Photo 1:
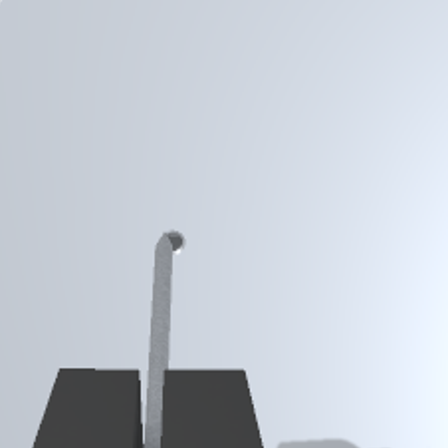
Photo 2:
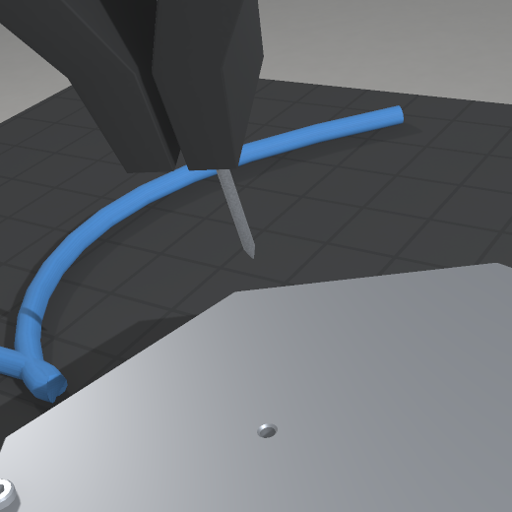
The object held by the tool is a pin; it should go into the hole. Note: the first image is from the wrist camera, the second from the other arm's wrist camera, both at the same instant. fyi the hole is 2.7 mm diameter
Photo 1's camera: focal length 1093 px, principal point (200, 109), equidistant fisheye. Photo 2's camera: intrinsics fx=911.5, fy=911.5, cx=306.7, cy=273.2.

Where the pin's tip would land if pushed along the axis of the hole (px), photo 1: (171, 171)
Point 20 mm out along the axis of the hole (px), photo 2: (248, 337)
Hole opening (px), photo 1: (172, 242)
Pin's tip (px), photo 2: (253, 258)
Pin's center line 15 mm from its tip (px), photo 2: (231, 195)
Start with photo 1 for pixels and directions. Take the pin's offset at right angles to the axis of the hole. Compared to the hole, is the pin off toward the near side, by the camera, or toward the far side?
Toward the near side, 10.0 mm.
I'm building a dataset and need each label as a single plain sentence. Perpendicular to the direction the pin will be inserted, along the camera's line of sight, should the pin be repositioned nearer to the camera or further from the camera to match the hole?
It should be repositioned further from the camera.
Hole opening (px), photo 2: (267, 430)
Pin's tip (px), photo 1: (164, 232)
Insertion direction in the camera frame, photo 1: [0.00, -0.18, 0.98]
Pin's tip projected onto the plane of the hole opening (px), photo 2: (278, 392)
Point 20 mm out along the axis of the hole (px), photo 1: (168, 292)
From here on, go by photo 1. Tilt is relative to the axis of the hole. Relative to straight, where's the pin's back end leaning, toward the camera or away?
It's leaning away from the camera.
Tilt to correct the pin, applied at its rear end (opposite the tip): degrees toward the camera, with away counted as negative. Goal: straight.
18°
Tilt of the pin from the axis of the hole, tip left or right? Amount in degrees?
2° left
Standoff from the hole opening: 28.8 mm
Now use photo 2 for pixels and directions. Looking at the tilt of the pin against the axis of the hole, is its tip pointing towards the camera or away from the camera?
Away
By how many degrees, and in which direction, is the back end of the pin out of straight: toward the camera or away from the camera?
17°, toward the camera
